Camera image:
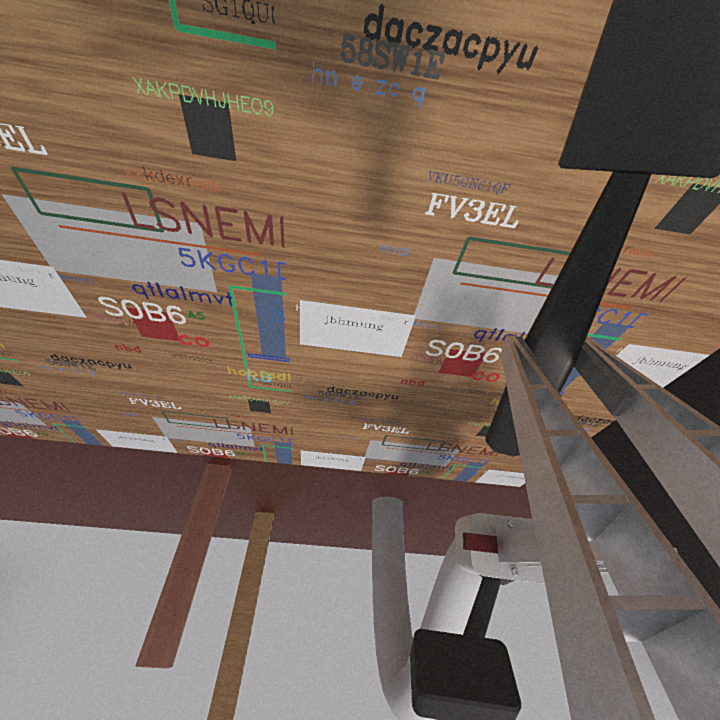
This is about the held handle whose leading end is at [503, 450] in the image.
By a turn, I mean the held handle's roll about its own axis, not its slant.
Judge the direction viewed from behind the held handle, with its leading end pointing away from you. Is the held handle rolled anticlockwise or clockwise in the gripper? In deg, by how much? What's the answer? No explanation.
18° clockwise

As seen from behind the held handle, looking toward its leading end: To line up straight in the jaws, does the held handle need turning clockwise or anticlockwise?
Anticlockwise

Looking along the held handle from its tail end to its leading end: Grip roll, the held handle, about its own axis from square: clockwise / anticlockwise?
Clockwise
